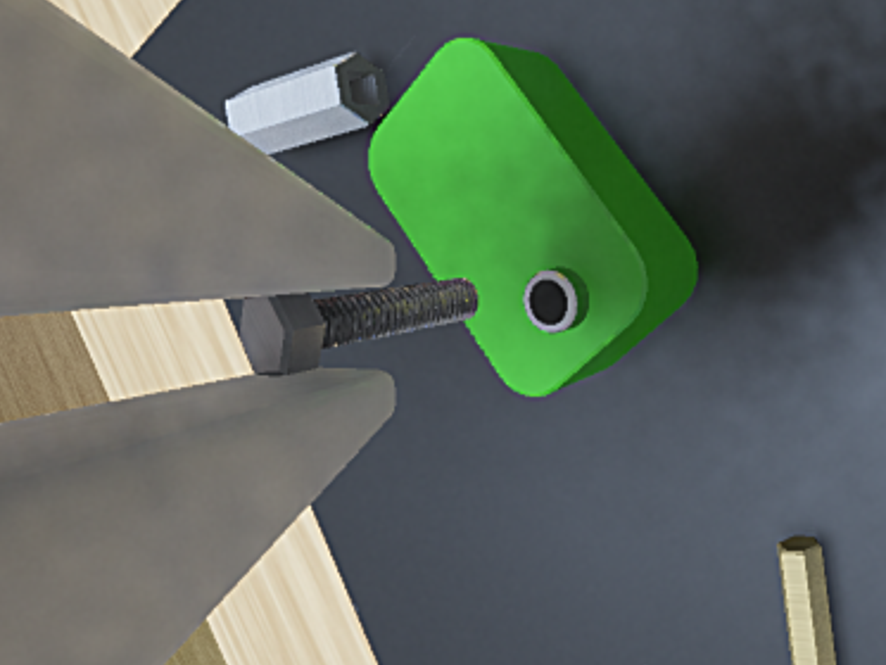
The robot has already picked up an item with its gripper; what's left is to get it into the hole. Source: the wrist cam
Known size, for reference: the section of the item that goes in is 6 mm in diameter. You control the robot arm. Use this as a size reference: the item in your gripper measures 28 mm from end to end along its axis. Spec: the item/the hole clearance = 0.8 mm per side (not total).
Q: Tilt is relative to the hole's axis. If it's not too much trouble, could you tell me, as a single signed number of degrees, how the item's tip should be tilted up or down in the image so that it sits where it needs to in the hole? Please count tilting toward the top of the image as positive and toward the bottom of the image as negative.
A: +2°

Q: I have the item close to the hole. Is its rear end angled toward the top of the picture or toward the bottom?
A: Top

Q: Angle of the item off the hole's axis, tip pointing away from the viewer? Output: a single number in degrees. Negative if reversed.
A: -8

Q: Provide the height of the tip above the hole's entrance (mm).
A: 19.0 mm

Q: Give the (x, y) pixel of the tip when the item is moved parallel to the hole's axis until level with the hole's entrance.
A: [547, 280]

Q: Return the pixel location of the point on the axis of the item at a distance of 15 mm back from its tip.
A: [366, 315]

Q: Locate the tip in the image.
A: [465, 298]

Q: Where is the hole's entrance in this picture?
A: [548, 302]
